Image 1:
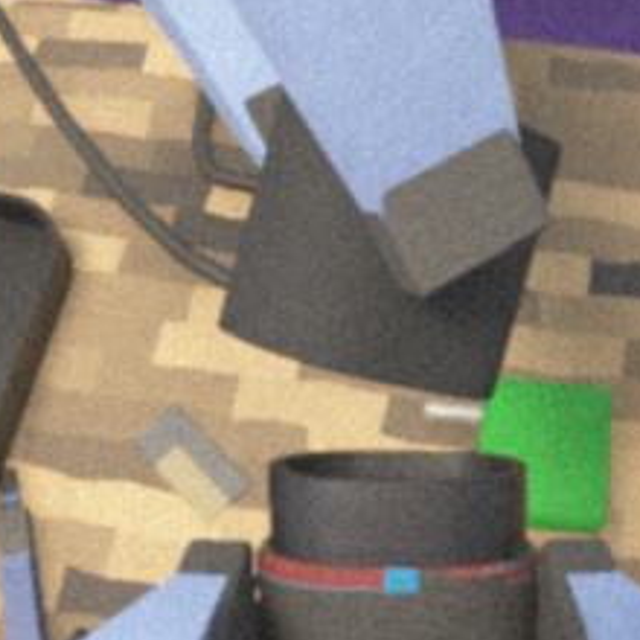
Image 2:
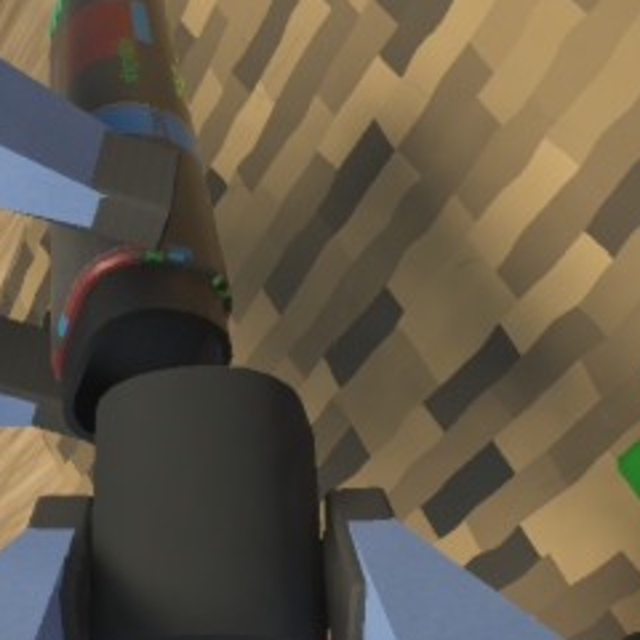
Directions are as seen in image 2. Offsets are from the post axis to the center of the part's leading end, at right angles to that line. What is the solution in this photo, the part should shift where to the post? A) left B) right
A
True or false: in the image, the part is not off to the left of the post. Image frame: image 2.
True
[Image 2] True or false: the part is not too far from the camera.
True
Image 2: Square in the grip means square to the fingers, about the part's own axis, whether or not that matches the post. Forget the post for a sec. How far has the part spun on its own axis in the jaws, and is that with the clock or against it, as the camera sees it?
13 degrees against the clock
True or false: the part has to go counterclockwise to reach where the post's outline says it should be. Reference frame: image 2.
False.
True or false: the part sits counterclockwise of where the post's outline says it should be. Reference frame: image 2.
True.
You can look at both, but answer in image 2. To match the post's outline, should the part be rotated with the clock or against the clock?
with
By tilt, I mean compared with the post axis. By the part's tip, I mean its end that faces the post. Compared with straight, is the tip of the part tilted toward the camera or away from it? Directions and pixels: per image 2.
The tip is tilted 14° toward the camera.
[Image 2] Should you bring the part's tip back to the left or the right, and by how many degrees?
The left, 7°
